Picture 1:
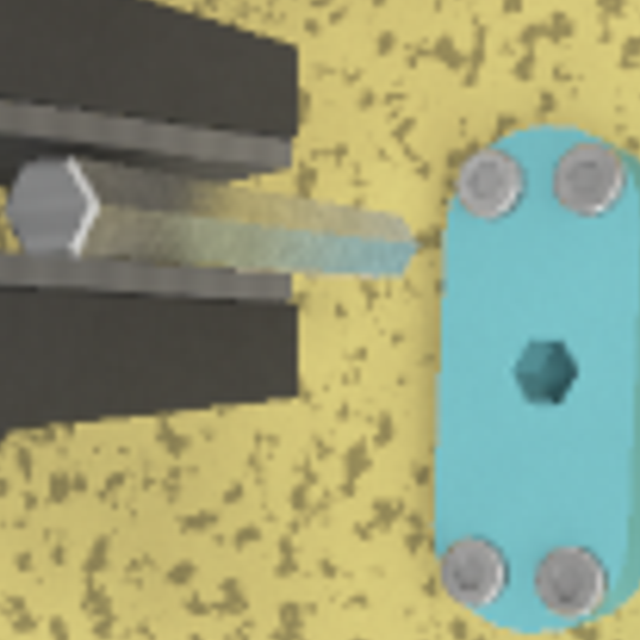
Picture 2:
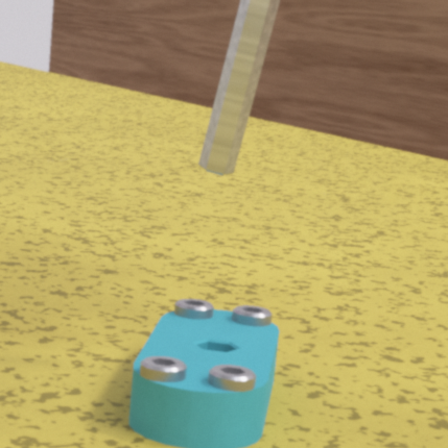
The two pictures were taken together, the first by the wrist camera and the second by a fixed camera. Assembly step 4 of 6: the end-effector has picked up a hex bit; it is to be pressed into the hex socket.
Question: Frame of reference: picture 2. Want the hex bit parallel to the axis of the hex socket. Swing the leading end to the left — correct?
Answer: no

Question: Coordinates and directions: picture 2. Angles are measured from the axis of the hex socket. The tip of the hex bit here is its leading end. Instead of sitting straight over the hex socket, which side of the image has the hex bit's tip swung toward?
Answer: Left

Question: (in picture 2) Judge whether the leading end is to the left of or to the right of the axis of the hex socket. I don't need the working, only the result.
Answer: left

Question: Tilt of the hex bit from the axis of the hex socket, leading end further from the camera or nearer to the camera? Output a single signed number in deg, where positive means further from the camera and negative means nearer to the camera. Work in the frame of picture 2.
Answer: 5

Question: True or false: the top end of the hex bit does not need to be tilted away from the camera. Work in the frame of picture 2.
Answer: False

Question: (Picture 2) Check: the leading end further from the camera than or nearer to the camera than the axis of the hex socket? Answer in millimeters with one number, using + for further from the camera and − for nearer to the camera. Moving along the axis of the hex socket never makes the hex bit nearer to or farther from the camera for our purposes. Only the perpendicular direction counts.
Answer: 9.6

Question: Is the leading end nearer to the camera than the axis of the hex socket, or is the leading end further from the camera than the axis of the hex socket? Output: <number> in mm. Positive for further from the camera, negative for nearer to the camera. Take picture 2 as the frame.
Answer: 9.6
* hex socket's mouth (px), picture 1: (542, 371)
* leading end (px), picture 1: (386, 247)
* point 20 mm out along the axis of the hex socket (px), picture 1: (454, 362)
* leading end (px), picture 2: (215, 170)
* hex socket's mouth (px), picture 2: (216, 345)
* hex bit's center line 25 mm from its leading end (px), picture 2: (255, 18)
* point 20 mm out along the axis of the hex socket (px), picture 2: (228, 222)
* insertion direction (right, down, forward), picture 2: [-0.07, 0.97, 0.23]
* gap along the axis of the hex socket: 26.5 mm
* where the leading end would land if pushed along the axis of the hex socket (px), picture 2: (200, 328)
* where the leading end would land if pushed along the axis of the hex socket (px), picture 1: (511, 274)

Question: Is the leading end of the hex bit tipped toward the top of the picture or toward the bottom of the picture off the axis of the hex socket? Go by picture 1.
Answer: up

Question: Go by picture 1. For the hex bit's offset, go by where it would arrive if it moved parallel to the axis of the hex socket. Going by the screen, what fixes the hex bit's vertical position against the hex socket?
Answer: Bring it lower

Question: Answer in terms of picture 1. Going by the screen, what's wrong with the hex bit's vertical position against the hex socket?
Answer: It's high
